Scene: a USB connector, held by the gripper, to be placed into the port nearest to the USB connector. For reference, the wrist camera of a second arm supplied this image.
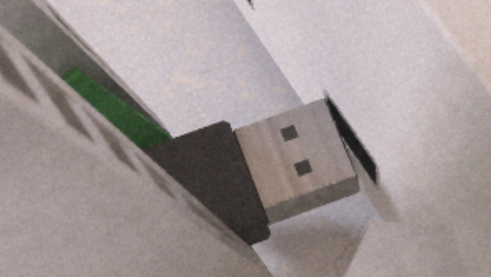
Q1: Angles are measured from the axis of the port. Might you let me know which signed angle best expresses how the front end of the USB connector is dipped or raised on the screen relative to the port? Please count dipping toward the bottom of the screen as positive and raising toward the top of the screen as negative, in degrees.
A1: +6°

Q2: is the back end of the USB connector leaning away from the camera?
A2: yes

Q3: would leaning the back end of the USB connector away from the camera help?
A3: no

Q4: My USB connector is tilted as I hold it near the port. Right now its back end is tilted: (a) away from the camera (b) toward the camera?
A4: a
